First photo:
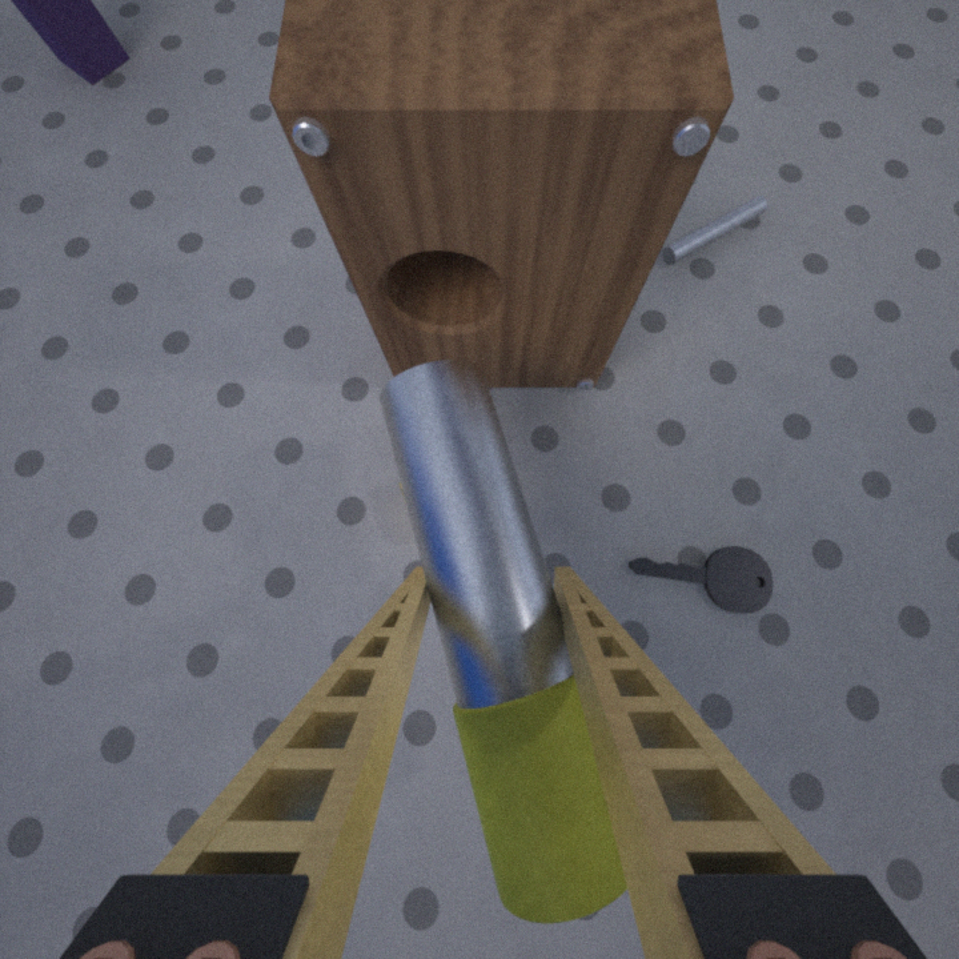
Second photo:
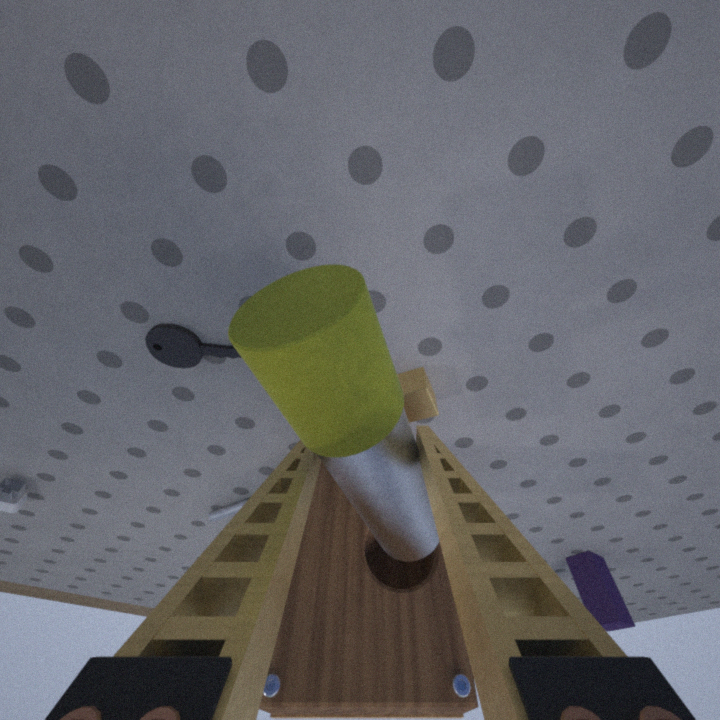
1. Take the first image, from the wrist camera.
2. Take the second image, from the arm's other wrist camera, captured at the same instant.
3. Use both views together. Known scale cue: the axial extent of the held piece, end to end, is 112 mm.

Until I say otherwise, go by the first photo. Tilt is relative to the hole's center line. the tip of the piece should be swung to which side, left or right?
right
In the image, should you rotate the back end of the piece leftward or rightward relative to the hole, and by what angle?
Leftward, 16°
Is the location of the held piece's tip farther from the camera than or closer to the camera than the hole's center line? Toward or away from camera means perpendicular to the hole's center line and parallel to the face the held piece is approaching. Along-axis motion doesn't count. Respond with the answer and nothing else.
Closer
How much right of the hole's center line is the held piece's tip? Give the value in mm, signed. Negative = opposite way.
-2.3
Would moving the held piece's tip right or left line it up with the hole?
Right
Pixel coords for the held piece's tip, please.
x=433, y=389
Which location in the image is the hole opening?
x=444, y=298
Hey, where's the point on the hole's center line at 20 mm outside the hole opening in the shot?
x=442, y=361
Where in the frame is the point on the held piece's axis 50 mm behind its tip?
x=486, y=573
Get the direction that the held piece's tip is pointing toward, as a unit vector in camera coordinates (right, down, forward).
[-0.29, -0.93, 0.25]
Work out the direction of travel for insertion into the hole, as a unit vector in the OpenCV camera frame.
[0.00, -0.97, 0.26]
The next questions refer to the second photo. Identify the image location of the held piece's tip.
x=408, y=523
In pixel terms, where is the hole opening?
x=399, y=547
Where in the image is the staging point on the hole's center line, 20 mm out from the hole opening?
x=402, y=529
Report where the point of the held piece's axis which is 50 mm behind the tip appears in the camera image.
x=375, y=458
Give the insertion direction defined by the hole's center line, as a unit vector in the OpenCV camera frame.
[0.00, 0.76, 0.66]
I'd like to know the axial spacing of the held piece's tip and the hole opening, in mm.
29.4 mm
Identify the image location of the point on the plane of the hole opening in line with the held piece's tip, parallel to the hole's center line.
x=404, y=551
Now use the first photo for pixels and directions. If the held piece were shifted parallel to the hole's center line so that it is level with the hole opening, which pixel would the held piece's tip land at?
x=436, y=294
